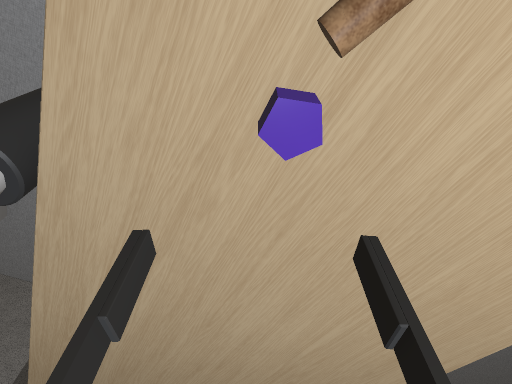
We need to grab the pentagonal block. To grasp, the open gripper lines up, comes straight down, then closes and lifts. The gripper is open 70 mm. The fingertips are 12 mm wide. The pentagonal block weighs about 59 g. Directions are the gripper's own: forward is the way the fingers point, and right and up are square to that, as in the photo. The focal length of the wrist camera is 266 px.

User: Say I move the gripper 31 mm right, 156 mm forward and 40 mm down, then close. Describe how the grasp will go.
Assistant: It slips out as the fingers close.

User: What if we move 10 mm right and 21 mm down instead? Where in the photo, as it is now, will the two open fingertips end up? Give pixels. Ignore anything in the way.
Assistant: (191, 279) and (370, 284)

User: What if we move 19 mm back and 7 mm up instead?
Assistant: (126, 273) and (381, 279)
